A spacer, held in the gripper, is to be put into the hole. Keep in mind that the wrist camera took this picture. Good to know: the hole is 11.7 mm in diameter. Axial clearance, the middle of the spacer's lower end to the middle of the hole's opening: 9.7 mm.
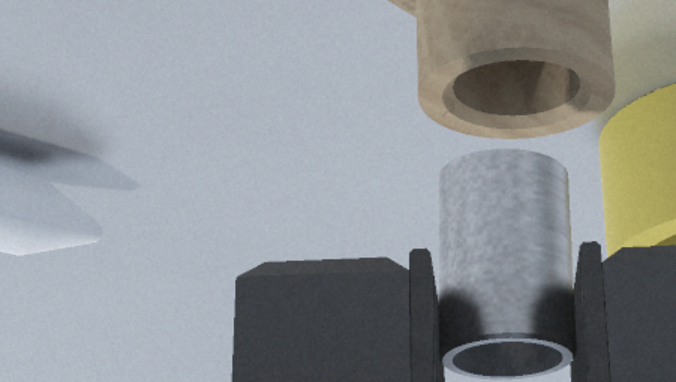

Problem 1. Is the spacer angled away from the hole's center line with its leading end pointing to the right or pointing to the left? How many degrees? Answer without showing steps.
Right, 1 degree
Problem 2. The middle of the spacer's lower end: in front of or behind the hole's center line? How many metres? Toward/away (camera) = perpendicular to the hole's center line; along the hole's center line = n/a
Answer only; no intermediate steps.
In front, 0.0034 m
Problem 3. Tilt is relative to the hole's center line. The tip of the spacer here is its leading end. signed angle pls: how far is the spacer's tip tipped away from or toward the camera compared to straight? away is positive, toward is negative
+3°
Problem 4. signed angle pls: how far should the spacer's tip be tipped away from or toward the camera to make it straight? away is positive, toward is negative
-3°
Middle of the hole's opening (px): (517, 96)
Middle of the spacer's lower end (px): (503, 178)
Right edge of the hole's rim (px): (580, 93)
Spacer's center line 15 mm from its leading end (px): (507, 343)
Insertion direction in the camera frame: [-0.07, -0.92, 0.38]
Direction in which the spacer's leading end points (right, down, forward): [-0.05, -0.91, 0.42]
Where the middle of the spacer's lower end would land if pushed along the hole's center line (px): (499, 79)
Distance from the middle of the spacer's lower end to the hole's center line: 0.0038 m
